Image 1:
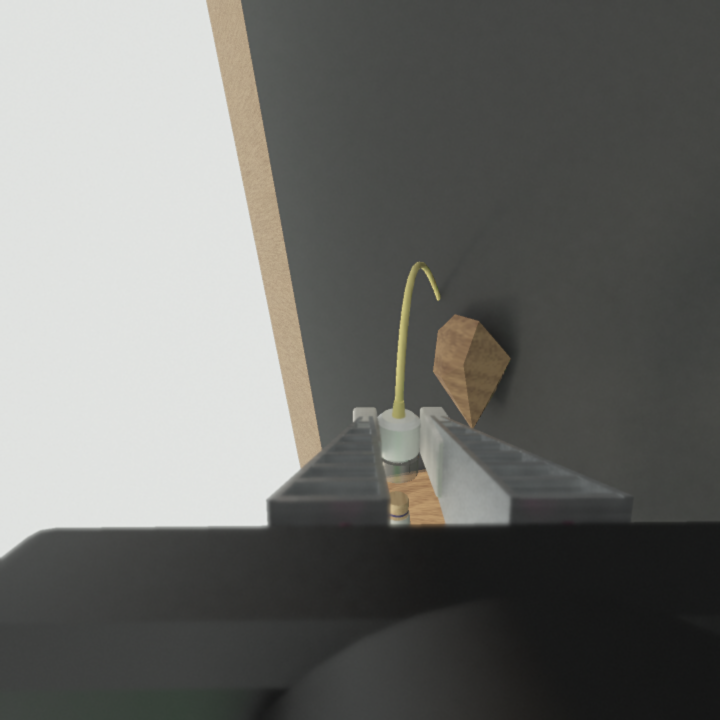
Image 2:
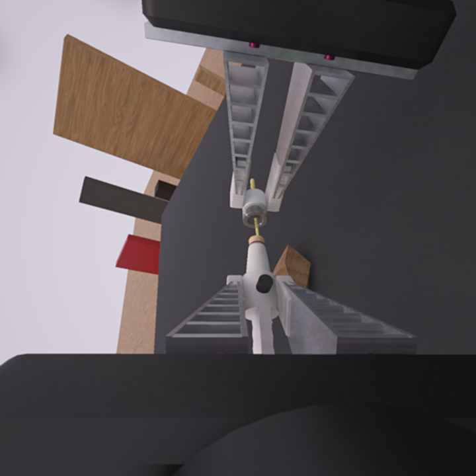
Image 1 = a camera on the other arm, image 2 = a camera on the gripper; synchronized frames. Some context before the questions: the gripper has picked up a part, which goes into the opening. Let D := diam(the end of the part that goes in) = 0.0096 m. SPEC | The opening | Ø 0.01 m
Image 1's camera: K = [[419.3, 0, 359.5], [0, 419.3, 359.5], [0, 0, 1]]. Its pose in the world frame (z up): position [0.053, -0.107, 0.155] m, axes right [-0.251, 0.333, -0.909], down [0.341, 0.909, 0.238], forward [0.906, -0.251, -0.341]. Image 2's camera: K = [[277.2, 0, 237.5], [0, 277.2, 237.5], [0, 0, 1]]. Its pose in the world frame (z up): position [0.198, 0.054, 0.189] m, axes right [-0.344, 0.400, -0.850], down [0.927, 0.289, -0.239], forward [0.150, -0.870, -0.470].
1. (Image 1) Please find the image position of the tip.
(397, 498)
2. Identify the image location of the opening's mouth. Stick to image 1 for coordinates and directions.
(396, 471)
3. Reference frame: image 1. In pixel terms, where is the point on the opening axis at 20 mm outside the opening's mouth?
(395, 513)
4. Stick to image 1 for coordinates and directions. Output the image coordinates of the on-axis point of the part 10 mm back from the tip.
(396, 518)
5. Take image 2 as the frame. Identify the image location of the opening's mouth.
(255, 220)
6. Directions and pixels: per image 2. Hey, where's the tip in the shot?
(256, 239)
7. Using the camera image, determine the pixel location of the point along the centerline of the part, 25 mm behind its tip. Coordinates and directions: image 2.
(258, 274)
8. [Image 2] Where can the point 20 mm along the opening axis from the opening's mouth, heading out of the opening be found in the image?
(256, 244)
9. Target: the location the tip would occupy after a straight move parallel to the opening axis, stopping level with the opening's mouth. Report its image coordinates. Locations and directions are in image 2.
(255, 222)
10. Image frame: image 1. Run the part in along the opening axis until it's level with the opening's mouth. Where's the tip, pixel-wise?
(398, 467)
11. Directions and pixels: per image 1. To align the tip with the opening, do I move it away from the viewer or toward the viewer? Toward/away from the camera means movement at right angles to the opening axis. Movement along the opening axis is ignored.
toward
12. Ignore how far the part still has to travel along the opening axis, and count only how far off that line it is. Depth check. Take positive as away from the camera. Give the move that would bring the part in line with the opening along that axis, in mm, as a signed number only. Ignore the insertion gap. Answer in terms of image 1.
-2.3
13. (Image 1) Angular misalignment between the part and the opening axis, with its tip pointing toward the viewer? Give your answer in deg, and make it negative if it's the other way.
0
